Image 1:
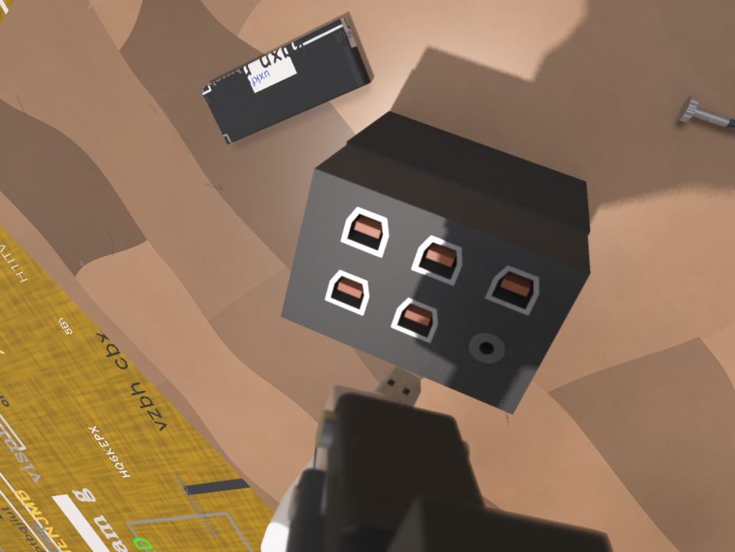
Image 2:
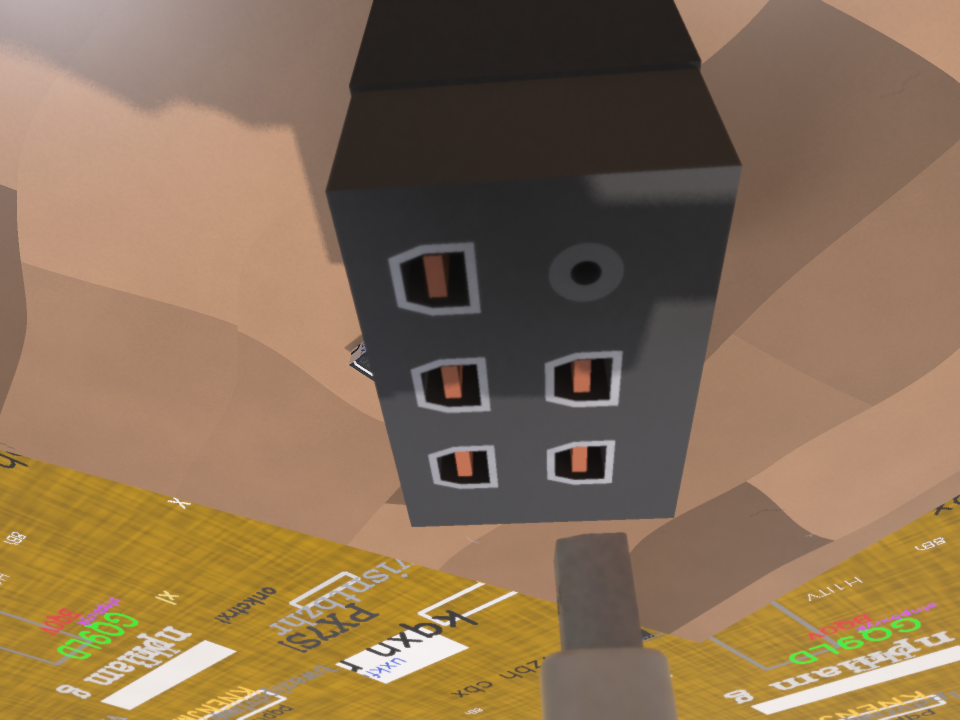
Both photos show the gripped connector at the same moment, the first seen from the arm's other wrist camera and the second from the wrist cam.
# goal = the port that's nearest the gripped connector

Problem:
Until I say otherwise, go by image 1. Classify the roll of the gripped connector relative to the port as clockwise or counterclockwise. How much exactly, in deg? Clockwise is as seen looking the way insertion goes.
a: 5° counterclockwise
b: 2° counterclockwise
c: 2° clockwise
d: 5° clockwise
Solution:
c
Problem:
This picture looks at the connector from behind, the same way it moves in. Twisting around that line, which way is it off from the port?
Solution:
Clockwise.
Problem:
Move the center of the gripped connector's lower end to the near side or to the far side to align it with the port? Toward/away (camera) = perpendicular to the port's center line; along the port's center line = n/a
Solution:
far side
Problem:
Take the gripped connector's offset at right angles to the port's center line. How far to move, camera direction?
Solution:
2 mm away from the camera.
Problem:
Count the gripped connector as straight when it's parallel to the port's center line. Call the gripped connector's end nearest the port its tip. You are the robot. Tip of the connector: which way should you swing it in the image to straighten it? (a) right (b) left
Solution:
b
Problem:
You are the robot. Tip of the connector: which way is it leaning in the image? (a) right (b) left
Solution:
a
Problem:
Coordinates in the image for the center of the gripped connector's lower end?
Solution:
[403, 384]
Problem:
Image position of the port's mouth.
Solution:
[416, 319]
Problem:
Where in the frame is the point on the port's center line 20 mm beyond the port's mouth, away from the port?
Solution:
[396, 363]
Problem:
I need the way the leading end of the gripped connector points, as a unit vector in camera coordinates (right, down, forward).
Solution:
[0.43, -0.40, 0.81]
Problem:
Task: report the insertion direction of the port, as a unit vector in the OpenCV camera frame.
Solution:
[0.30, -0.44, 0.85]
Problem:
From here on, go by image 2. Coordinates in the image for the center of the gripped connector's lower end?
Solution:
[588, 547]
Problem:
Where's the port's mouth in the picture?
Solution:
[582, 380]
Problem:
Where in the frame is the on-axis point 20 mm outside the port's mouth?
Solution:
[597, 502]
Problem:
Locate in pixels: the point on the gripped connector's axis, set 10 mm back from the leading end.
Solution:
[599, 641]
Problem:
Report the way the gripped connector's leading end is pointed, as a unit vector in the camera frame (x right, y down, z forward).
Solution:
[-0.02, -0.80, 0.60]
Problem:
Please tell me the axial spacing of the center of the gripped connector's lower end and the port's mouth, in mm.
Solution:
28
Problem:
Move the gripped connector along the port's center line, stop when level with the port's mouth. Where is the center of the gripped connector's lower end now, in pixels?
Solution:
[568, 364]
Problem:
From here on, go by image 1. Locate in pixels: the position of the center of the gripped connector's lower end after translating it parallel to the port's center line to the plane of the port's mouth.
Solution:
[430, 318]
